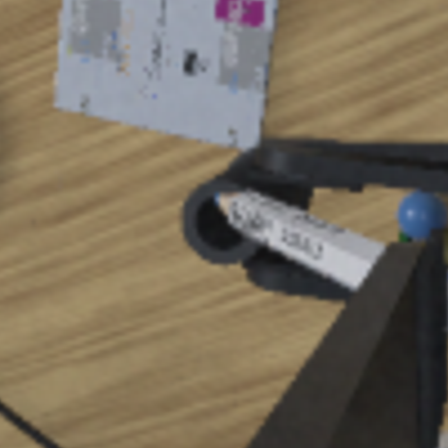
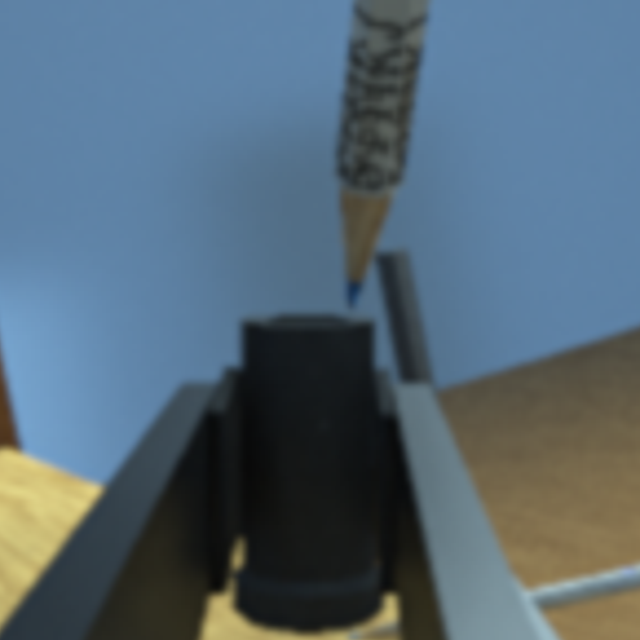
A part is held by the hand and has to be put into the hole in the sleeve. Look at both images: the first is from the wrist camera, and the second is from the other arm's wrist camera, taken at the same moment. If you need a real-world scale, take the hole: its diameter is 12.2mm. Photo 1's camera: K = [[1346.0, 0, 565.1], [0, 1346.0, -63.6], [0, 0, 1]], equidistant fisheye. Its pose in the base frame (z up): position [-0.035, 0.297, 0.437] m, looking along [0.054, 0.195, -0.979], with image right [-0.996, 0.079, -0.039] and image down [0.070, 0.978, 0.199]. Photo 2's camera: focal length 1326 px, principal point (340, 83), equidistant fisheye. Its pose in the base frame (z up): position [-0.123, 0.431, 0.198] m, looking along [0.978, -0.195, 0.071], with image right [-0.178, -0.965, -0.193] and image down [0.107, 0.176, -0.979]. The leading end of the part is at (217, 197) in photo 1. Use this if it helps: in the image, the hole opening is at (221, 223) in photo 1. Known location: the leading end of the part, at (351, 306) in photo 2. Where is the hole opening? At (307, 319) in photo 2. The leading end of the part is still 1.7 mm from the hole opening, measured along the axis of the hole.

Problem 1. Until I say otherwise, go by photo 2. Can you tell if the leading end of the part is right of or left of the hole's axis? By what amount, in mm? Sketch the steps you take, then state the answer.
Leading end at (351, 306), hole at (307, 319)
Gap along the axis ≈ 1.7 mm
Pushed straight in, it lands at (351, 318)
Its miss has a component of 43.7 px right
Scale that way ≈ 7.23 px/mm
Offset = 43.7 / 7.23 = 6.0 mm
=> 6.0 mm right
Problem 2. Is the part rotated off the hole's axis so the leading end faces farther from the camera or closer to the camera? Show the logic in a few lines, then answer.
If it were straight, the part would be seen about 86° from end-on
It's seen about 52° from end-on
Its rear end leans 86 - 52 = 34° closer to the camera, so its leading end points farther from the camera
=> farther
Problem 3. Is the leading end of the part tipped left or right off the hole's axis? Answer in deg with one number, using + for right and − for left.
-6
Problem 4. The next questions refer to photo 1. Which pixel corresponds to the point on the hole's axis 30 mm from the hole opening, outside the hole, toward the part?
(177, 255)
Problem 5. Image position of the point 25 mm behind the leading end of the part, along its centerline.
(254, 214)
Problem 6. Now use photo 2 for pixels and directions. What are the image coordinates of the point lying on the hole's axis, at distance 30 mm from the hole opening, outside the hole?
(307, 102)
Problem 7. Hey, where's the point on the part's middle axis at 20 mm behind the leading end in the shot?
(367, 186)
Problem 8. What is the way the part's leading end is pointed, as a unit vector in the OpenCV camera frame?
[-0.10, 0.88, 0.47]
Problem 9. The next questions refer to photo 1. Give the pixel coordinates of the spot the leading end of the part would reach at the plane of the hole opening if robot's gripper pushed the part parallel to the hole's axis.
(219, 195)
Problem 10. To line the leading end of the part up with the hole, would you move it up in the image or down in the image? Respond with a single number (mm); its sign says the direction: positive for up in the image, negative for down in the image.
-6.1
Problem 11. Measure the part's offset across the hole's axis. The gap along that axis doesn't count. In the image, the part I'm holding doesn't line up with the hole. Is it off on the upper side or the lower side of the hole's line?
upper
